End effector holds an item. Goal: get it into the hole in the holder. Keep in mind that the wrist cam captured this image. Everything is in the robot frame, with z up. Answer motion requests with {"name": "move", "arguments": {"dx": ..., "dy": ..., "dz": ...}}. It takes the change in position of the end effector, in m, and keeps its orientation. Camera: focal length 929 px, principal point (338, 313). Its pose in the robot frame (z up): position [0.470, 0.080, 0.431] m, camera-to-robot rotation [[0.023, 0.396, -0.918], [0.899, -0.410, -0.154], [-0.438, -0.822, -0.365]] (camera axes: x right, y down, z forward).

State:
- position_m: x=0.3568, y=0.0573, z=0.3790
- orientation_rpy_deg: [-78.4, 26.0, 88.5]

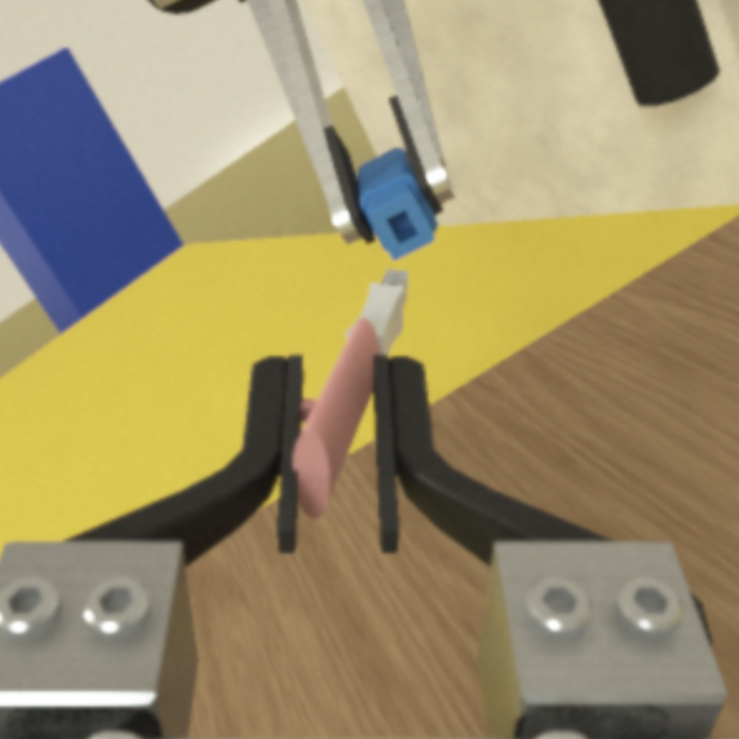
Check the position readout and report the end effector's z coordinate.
0.3790 m
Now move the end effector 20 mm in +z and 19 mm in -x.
{"name": "move", "arguments": {"dx": -0.0190, "dy": 0.0000, "dz": 0.0200}}
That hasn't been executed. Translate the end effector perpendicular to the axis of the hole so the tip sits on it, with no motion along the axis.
{"name": "move", "arguments": {"dx": 0.0000, "dy": 0.0031, "dz": 0.0007}}
